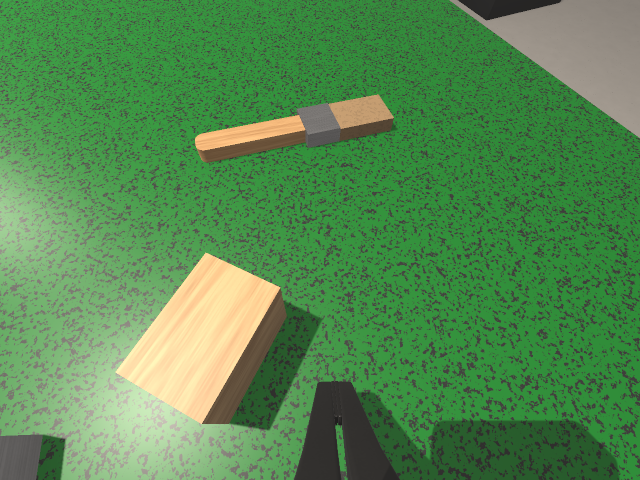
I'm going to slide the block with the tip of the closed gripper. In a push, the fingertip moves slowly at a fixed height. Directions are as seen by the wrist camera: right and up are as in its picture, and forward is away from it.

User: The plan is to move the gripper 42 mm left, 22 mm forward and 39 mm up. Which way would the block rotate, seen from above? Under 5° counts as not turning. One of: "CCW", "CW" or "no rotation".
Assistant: CCW

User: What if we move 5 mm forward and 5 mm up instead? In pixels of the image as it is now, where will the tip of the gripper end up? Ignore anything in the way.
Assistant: (333, 367)

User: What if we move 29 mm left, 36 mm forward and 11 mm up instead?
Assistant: (277, 333)

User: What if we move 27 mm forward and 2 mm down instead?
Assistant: (331, 364)
